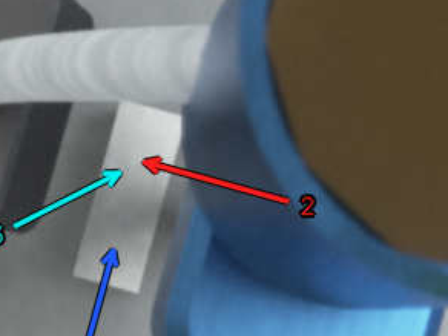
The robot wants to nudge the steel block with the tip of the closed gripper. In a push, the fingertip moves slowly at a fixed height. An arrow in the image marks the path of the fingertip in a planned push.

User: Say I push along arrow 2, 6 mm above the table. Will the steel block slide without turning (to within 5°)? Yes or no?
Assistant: No

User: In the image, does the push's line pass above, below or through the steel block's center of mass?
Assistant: Above it

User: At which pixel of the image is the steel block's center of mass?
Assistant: (127, 198)
